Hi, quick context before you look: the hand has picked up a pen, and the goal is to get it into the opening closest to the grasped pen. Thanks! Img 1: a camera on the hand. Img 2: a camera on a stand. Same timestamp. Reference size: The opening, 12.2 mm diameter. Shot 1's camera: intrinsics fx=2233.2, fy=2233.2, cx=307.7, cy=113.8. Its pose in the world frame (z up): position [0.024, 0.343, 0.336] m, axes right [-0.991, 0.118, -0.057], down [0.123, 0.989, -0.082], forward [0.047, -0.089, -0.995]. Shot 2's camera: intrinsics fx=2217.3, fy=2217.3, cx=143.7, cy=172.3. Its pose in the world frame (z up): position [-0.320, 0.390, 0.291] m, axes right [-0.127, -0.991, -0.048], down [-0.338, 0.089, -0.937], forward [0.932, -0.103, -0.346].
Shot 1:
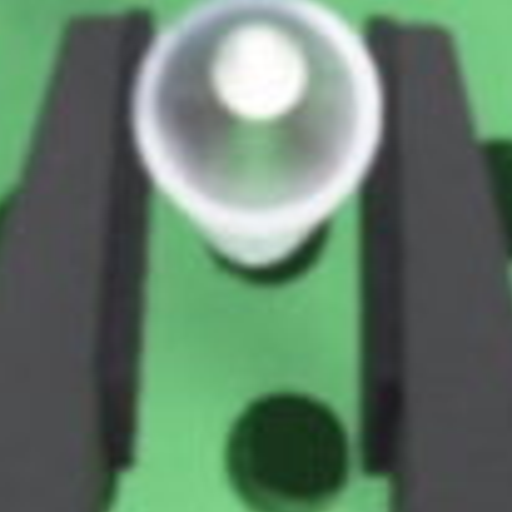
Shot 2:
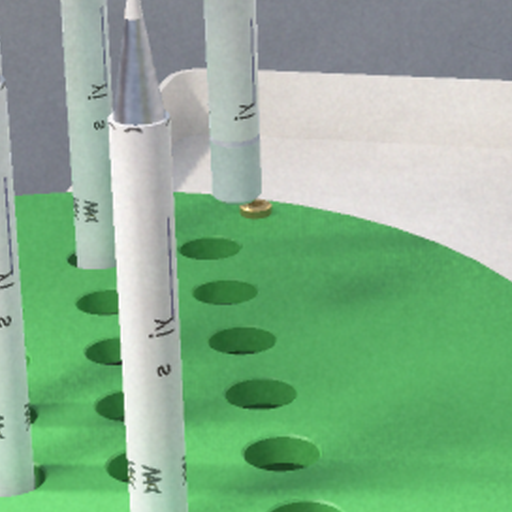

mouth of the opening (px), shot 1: (264, 222)
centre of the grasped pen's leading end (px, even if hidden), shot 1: (254, 211)
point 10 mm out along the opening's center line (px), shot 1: (256, 218)
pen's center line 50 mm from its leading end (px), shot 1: (255, 182)
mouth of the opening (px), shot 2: (242, 339)
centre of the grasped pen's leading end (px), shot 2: (237, 197)
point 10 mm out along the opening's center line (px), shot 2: (240, 288)
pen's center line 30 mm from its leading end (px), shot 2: (231, 37)
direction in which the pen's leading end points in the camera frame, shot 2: [0.05, 0.91, 0.42]
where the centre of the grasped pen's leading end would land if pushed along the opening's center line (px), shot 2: (242, 342)
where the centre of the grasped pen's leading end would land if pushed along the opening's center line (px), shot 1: (278, 222)
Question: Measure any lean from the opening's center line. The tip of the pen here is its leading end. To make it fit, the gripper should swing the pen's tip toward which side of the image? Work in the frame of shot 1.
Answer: Right
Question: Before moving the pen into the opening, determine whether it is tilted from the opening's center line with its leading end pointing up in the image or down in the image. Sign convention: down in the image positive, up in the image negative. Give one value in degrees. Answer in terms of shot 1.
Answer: 0
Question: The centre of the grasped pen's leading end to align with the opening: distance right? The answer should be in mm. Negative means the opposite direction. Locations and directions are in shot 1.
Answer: -1.3
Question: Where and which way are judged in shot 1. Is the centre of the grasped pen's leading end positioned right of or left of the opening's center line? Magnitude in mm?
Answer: right, 1.3 mm
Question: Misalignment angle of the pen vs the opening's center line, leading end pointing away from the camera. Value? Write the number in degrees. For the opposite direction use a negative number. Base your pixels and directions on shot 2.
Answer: 5
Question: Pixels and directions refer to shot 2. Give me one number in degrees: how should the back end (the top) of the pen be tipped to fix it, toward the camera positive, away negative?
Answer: -5°
